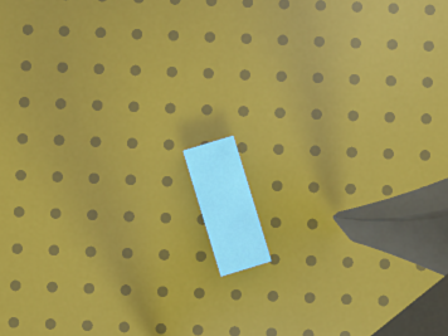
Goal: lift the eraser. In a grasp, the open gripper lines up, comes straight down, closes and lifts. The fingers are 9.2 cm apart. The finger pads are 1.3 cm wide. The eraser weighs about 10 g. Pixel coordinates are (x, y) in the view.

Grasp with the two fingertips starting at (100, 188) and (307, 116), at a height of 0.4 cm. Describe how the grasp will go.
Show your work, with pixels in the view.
Way in: clear.
The fingers overlap it by 0.7 cm from their tips.
Width at the pads: 2.0 cm
Once gripped, the pads press on it head-on.
Weight: about 10 g
Center of mass: (226, 205), 2.4 cm horizontally from the middle of where it's gripped
The pads can hold that.
Answer: It's held firmly, and lifts cleanly.
